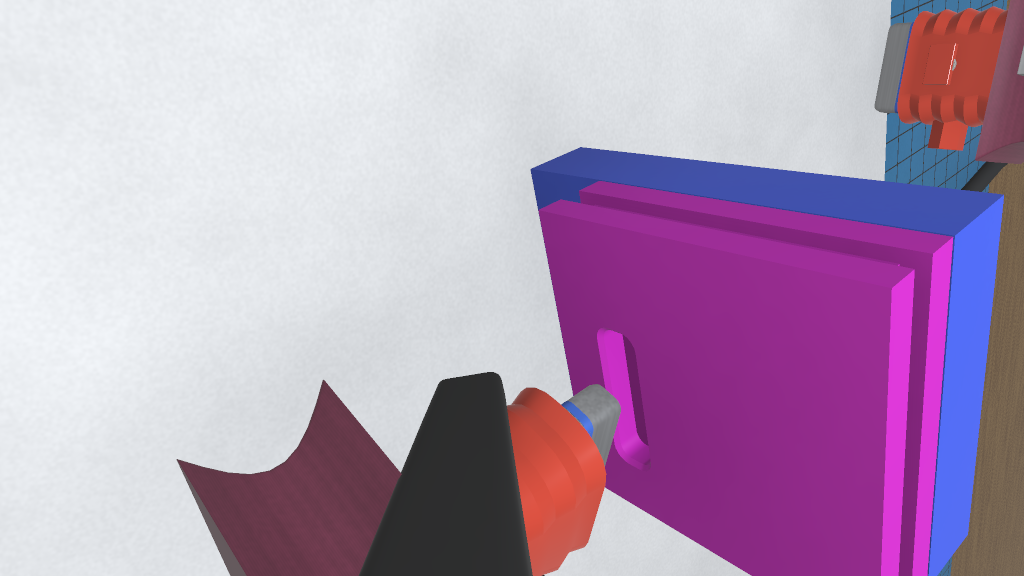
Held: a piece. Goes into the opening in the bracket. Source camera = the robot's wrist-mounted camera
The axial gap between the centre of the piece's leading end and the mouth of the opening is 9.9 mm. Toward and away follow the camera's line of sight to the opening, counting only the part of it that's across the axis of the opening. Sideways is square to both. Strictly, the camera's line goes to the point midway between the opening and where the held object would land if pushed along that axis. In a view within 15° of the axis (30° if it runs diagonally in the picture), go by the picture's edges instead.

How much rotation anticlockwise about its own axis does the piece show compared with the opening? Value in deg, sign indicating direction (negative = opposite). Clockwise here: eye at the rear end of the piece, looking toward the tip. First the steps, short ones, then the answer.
Across its tip, its midline runs from (583, 427) to (609, 451)
Matched to the opening, that would run from (583, 432) to (609, 446)
So it's rolled about 24° clockwise
So: -24
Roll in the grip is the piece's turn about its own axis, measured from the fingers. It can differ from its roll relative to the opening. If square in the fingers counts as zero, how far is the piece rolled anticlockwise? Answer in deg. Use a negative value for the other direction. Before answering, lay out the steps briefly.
Across its tip, its midline runs from (583, 427) to (609, 451)
Square in the fingers, that would run from (583, 432) to (609, 446)
So it's rolled about 24° clockwise
So: -24
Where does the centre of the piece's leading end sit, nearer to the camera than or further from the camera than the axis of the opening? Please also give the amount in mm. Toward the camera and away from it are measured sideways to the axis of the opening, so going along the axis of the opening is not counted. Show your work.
Tip at (596, 439), opening at (624, 401)
Gap along the axis ≈ 9.9 mm
Pushed straight in, it lands at (638, 408)
Its miss has a component of 7.1 px nearer to the camera
Scale that way ≈ 3.33 px/mm
Offset = 7.1 / 3.33 = 2.1 mm
So: Nearer, 2.1 mm
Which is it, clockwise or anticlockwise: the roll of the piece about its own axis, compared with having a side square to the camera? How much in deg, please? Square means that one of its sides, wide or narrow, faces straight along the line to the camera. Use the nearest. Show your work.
Across its tip, its midline runs from (583, 427) to (609, 451)
Square to the camera, that would run from (585, 424) to (607, 454)
So it's rolled about 21° anticlockwise
So: Anticlockwise, 21°
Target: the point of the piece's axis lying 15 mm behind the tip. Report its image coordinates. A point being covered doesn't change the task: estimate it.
(525, 492)
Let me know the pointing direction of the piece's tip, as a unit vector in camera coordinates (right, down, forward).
[0.76, -0.41, 0.50]
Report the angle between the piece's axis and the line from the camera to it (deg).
61°
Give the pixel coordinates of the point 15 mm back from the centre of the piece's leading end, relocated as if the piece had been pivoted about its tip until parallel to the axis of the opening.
(524, 492)
